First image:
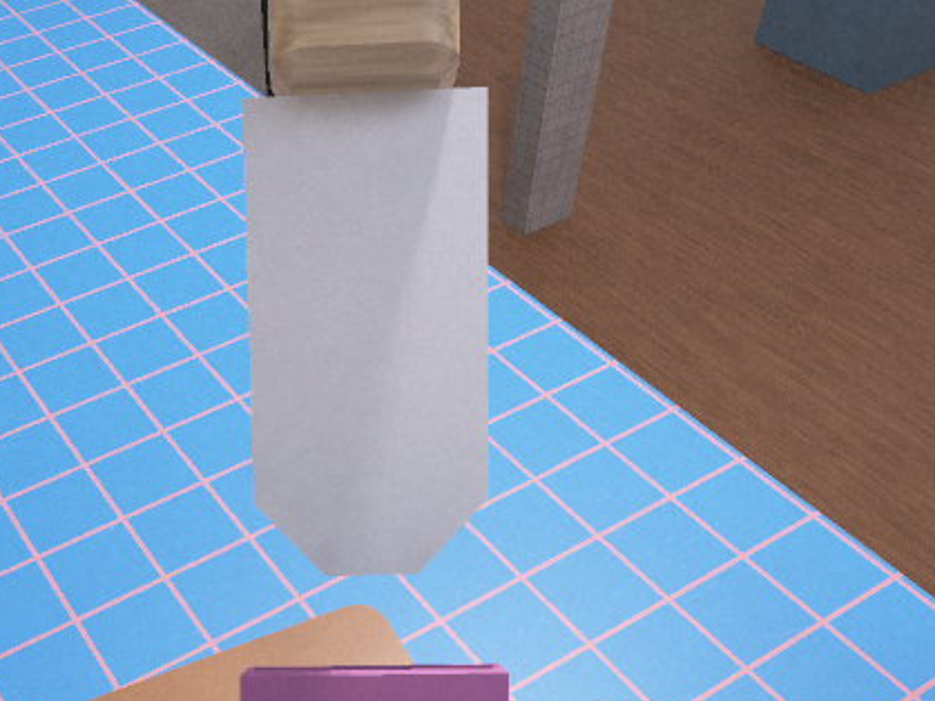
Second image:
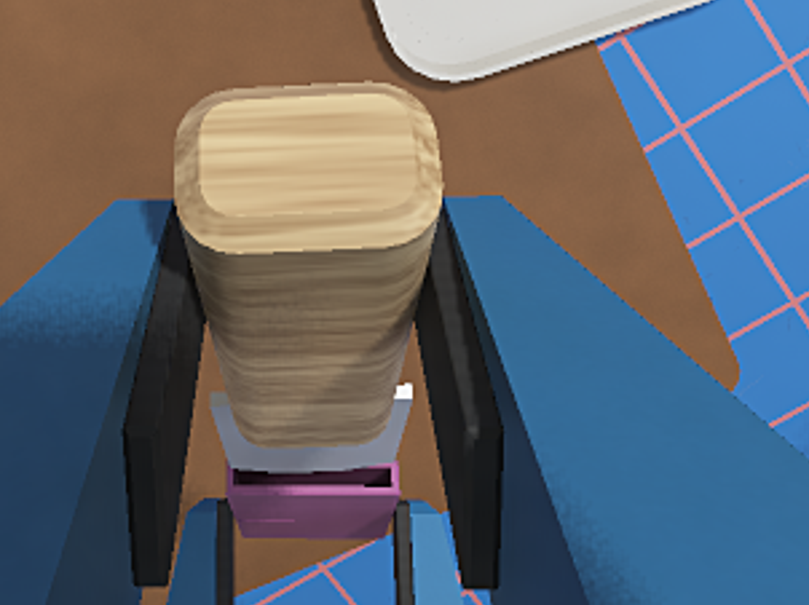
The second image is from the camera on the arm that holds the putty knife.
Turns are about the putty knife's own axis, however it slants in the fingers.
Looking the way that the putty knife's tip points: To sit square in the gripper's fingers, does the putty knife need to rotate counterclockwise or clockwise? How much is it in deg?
2 deg clockwise
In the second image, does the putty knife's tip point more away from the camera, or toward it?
away
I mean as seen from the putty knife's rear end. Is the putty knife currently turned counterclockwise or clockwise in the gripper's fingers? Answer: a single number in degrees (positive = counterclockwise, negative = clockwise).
2
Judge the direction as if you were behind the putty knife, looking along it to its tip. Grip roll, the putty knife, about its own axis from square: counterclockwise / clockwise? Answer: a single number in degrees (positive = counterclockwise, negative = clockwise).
2
